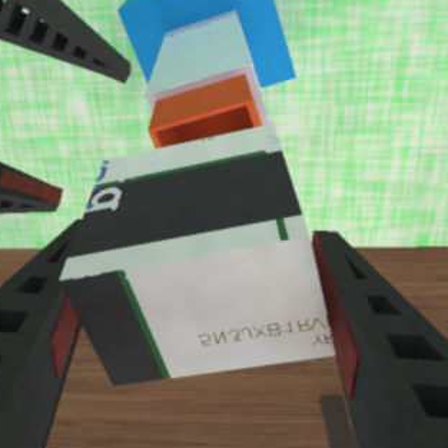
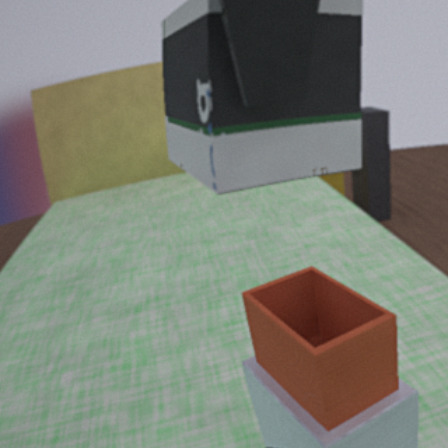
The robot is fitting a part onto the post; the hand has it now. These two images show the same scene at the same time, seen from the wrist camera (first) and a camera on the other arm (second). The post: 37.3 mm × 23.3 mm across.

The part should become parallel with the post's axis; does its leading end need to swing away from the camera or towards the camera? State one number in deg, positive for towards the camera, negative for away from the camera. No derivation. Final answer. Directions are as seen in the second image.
-1

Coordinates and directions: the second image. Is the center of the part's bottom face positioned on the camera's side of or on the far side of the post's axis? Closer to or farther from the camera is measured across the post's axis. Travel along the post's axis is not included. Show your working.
The second image: leading end at (251, 162), post at (313, 303)
The first image: leading end at (201, 188), post at (209, 144)
Let g be the gap along the axis, d the offset away from the second image's camera, and s the offset to the right in the second image
s ≈ -10.2 mm
In the second image it looks 30.6 mm out along the axis: 0.87 g + 0.5 d + 0.03 s = 30.6
In the first image it looks -2.2 mm across the axis (right is positive): 0.99 d - 0.15 s = -2.2
Solving: g = 37.7 mm, d = -3.8 mm
Answer: camera's side

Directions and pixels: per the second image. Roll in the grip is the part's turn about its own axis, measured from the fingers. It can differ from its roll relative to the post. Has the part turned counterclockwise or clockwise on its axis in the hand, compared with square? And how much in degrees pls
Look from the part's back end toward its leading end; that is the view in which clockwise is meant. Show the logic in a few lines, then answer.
Across its leading end, its midline runs from (187, 174) to (309, 153)
Square in the fingers, that would run from (186, 170) to (315, 156)
So it's rolled about 16° counterclockwise
Answer: 16° counterclockwise

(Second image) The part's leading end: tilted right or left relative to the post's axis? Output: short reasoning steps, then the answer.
Leading end at (251, 162)
10 mm back along its center line: (248, 115)
If it were straight, that would be at (246, 116)
The difference has a component of 1.9 px right
At about 4.81 px/mm, that's 1.9 / 4.81 = 0.4 mm
Its back end leans asin(0.4 / 10) = 2° that way, so its leading end points left
Answer: left

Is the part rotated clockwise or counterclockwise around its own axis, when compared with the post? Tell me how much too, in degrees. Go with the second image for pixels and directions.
4° clockwise

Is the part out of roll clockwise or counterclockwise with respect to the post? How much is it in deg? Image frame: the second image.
4° clockwise
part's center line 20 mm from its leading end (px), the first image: (201, 254)
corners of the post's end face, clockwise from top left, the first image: (147, 130), (251, 99), (271, 157), (170, 184)
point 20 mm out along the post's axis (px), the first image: (210, 179)
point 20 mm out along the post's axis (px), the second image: (304, 229)
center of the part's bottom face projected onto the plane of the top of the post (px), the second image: (273, 317)
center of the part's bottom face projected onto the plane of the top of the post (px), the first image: (202, 116)

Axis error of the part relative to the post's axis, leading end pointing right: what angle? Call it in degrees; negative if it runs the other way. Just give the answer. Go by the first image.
-1

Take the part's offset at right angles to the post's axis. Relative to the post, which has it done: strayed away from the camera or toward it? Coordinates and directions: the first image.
toward

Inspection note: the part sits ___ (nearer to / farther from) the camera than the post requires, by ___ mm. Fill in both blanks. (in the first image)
Nearer to, 10.7 mm
